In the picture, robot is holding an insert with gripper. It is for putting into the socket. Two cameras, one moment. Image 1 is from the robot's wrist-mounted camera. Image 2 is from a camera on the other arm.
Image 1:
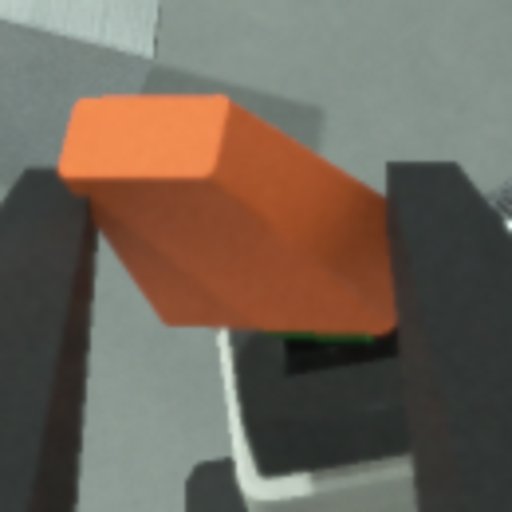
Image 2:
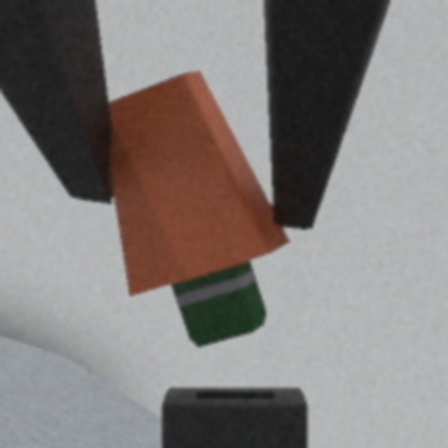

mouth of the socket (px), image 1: [341, 330]
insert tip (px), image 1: [332, 312]
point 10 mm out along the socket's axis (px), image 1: [328, 266]
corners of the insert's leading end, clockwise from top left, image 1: [293, 284], [382, 286], [371, 341], [282, 338]
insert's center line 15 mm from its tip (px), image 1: [243, 230]
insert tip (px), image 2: [231, 336]
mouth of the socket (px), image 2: [234, 395]
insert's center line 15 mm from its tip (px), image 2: [191, 213]
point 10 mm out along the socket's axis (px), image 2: [234, 312]
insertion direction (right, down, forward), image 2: [0.00, 0.97, 0.25]
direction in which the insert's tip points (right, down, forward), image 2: [0.31, 0.91, 0.26]
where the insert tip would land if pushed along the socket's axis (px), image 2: [231, 398]
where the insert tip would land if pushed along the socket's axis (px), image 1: [342, 358]

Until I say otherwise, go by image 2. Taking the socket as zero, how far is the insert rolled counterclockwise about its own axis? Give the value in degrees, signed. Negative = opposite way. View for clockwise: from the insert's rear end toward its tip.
-21.4

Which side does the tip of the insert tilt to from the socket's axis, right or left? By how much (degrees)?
18.3 degrees right

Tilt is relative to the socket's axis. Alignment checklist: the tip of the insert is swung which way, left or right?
right

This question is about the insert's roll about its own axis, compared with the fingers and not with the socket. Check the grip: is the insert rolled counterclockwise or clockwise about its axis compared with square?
clockwise

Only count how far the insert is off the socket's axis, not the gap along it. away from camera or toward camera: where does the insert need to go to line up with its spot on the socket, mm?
away from camera, 2 mm

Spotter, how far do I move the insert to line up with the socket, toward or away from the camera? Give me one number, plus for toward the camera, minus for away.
-2 mm
